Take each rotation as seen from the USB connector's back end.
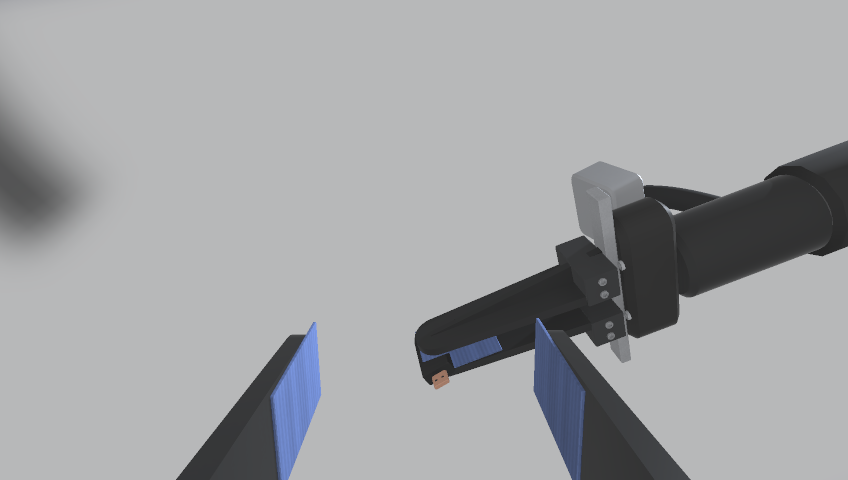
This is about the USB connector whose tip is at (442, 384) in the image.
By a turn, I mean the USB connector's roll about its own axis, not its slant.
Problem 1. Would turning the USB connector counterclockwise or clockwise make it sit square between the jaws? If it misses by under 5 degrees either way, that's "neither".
counterclockwise
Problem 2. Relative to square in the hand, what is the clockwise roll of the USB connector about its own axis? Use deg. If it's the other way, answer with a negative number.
13
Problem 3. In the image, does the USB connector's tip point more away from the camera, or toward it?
toward
